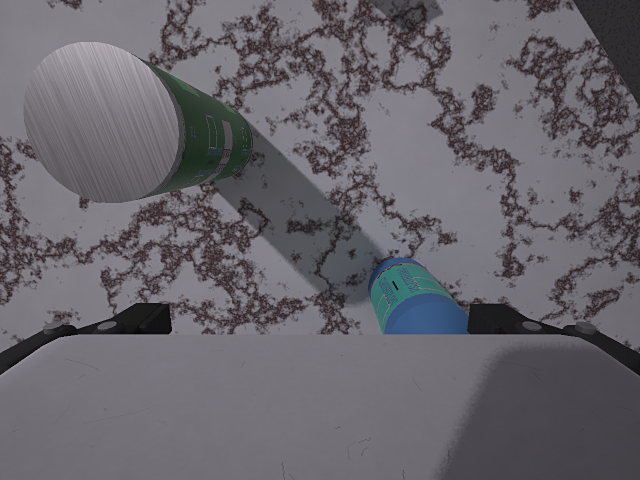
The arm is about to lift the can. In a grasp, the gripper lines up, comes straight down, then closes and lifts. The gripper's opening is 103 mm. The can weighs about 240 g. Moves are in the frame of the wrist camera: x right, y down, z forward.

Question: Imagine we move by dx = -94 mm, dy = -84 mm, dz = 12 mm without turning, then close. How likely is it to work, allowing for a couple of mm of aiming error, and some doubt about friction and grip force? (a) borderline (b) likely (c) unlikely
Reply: a

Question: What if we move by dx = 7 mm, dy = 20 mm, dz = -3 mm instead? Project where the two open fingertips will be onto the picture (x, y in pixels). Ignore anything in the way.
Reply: [187, 379] and [493, 379]

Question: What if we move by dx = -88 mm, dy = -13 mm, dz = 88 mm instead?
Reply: [91, 263] and [260, 263]
